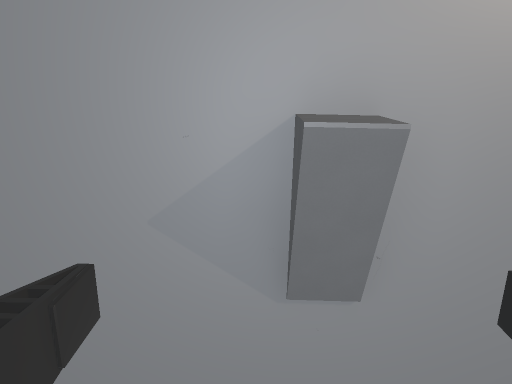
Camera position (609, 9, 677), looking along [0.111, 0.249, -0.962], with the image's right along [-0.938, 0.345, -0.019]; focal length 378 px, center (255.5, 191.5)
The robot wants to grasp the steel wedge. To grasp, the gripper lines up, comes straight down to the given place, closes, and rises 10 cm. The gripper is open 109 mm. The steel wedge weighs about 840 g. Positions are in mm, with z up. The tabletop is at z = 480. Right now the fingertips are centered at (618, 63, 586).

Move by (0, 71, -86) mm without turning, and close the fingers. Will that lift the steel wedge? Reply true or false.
false

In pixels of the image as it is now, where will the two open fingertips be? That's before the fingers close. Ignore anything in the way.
(223, 317) and (427, 320)

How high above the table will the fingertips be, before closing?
20 mm

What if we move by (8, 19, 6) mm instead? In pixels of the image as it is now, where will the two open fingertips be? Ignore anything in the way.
(92, 372) and (497, 380)

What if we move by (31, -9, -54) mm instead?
(75, 227) and (341, 230)

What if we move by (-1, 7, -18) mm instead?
(133, 277) and (473, 283)

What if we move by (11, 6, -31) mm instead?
(114, 269) and (419, 274)

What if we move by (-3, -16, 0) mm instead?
(80, 235) and (501, 241)
